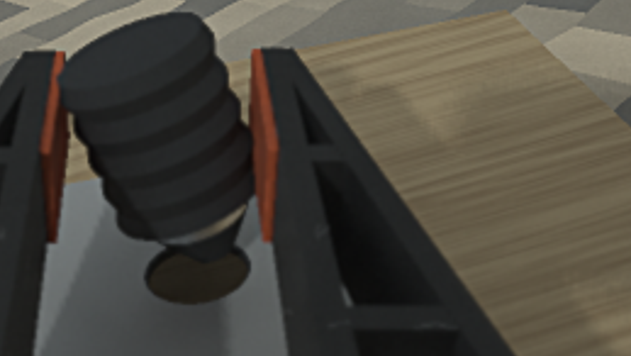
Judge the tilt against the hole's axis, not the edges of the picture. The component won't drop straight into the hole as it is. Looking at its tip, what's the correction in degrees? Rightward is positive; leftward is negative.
-12°
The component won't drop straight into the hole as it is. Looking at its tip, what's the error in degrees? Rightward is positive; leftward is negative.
+12°
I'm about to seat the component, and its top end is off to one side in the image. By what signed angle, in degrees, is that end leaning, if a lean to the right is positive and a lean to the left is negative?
-12°
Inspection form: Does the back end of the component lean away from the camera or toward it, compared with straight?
The back end leans 5° away from the camera.
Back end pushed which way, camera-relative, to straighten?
Toward the camera.
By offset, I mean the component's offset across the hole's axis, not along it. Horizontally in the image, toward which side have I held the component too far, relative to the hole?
The right.
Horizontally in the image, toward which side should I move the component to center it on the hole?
The left.
